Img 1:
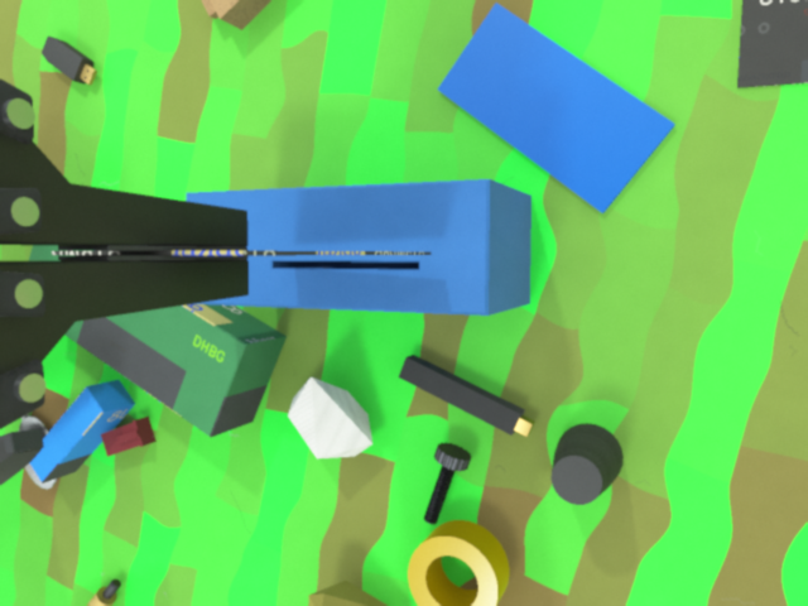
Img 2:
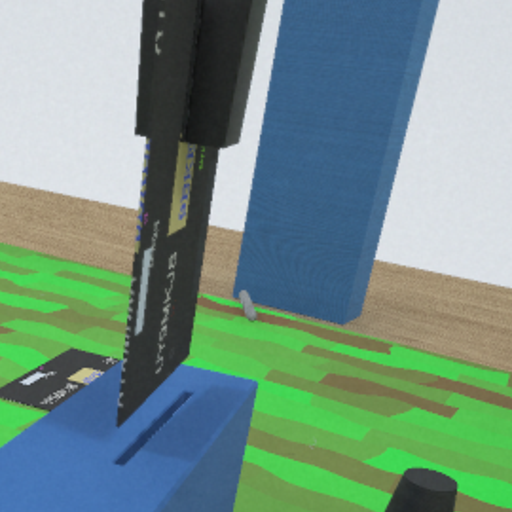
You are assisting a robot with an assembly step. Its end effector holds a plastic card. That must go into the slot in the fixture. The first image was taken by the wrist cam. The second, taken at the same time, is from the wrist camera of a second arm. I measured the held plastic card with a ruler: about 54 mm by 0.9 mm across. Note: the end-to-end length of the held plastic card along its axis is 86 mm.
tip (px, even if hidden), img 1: x=354, y=253
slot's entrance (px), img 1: x=341, y=265
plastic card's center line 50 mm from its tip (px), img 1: x=252, y=253
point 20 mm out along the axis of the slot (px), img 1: x=310, y=265
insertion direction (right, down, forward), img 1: [0.40, -0.06, 0.92]
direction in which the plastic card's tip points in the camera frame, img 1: [0.45, -0.07, 0.89]
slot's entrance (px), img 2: x=157, y=423
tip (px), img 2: x=156, y=387
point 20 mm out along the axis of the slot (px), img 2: x=168, y=346
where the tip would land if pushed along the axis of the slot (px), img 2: x=153, y=409
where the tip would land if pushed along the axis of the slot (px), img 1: x=362, y=253
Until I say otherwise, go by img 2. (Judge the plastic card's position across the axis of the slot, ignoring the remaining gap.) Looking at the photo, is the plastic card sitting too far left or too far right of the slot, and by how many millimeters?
Too far left, 1.6 mm
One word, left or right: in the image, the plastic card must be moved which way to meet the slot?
right
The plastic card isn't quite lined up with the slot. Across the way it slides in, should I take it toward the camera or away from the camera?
toward
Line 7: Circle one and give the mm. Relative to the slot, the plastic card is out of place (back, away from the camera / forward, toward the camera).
Back, away from the camera, 8.7 mm
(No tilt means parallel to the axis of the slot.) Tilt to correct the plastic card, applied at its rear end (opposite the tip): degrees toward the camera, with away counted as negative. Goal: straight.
-3°
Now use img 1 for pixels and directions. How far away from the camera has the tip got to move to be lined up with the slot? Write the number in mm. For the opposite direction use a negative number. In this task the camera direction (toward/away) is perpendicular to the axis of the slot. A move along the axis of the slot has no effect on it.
7.9
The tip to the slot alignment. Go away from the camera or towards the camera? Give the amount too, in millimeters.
away, 7.9 mm
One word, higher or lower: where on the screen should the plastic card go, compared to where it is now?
lower
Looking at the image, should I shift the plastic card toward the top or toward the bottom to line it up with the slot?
Shift it toward the bottom of the image.
